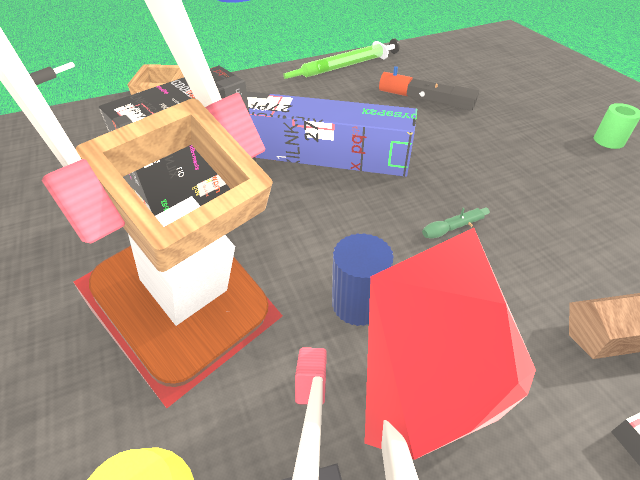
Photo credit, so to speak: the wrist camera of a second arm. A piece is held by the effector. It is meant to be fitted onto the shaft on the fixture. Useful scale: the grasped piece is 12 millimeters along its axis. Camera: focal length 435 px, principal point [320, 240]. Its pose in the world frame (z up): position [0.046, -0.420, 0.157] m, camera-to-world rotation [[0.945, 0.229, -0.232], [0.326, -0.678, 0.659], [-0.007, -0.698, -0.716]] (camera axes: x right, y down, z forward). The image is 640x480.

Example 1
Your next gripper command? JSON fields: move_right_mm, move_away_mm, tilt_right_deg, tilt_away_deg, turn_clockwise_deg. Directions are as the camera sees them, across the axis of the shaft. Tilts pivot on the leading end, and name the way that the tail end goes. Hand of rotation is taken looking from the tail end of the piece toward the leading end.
{"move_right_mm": 0.4, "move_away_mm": -0.2, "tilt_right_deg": 0, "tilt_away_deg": 0, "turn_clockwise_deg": 0}
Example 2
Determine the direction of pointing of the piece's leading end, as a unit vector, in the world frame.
[-0.33, 0.16, -0.93]
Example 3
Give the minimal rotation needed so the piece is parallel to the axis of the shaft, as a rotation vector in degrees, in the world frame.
[0, 0, 0]
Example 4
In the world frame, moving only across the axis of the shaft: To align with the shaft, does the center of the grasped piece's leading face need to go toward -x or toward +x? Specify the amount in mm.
0.4 mm +x
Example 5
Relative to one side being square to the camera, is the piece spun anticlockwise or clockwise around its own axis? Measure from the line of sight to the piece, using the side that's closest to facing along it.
anticlockwise
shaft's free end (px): [182, 239]
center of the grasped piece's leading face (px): [179, 194]
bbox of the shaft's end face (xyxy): [127, 196, 235, 287]
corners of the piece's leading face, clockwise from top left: [83, 178], [195, 127], [268, 208], [160, 275]
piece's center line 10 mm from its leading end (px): [178, 171]
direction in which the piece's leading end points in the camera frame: [-0.25, 0.47, 0.85]
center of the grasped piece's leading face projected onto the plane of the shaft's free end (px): [181, 238]
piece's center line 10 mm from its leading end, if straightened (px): [178, 172]
